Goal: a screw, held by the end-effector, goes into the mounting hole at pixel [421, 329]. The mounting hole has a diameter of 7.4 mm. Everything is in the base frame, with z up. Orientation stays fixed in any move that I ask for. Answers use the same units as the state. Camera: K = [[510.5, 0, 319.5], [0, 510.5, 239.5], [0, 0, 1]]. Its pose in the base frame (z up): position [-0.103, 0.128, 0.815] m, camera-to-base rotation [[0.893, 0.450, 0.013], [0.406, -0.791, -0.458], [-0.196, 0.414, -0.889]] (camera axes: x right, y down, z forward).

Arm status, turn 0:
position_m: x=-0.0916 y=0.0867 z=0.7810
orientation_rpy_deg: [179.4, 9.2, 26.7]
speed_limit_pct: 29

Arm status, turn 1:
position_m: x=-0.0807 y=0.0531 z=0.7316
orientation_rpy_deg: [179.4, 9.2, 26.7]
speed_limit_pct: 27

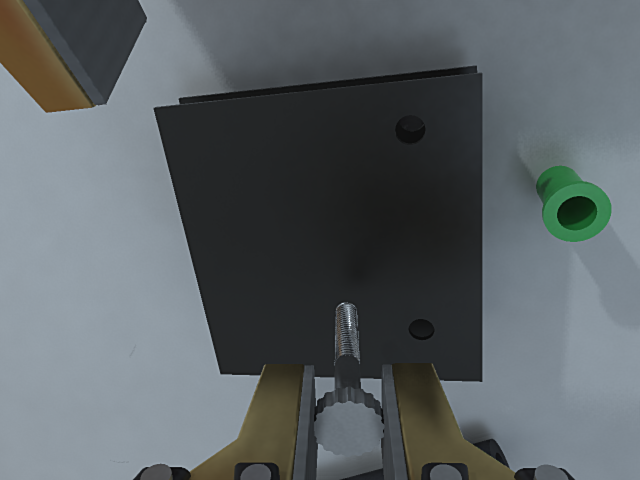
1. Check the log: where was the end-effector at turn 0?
x=-0.0916 y=0.0867 z=0.7810
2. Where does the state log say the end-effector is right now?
x=-0.0807 y=0.0531 z=0.7316
